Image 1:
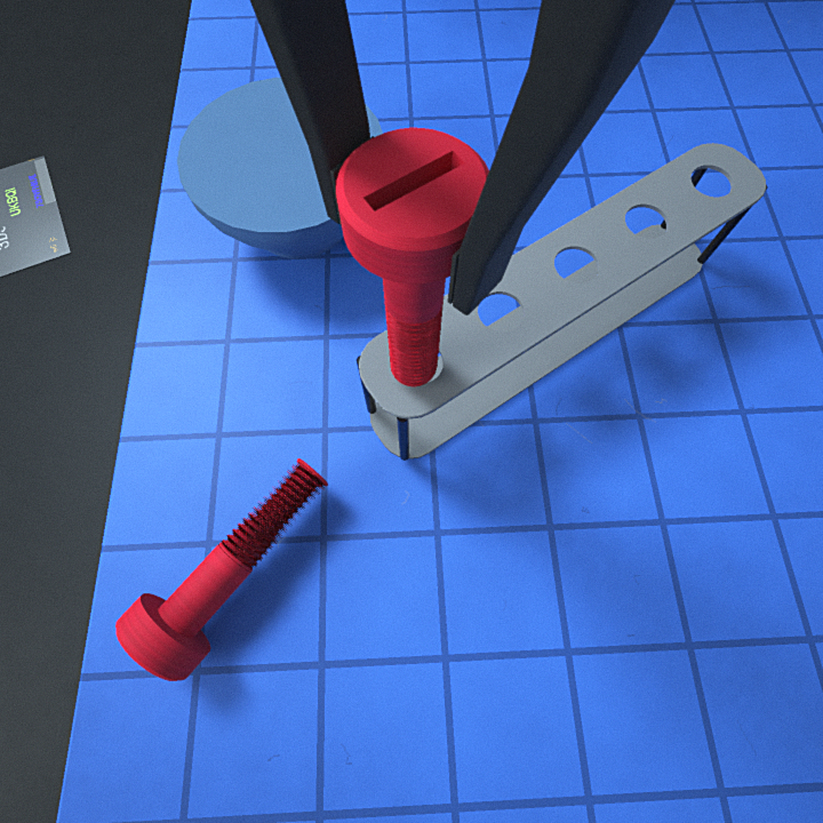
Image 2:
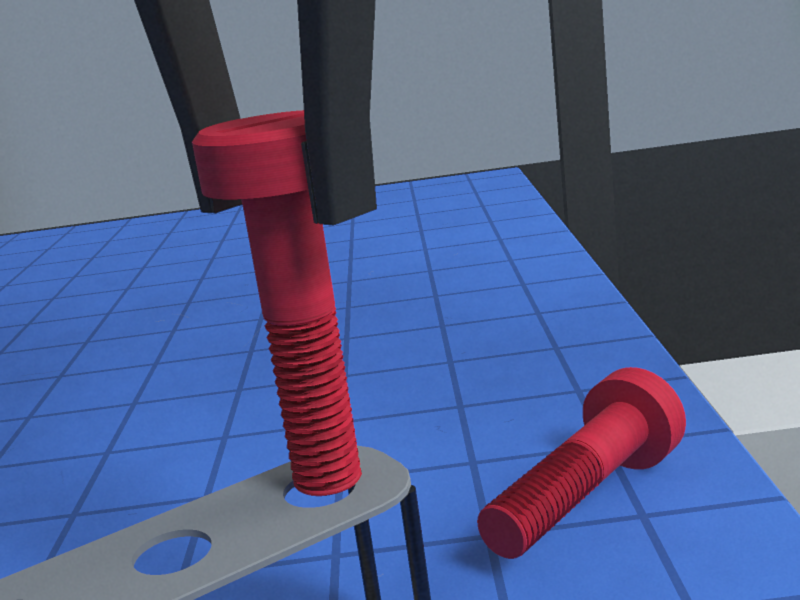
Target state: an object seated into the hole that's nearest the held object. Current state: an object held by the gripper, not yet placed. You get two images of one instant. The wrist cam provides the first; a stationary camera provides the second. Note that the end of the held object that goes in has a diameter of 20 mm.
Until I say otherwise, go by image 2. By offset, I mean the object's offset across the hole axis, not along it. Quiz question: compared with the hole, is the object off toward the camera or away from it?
Away from it
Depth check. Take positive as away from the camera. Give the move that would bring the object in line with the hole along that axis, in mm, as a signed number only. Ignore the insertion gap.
-2.2
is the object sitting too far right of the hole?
yes
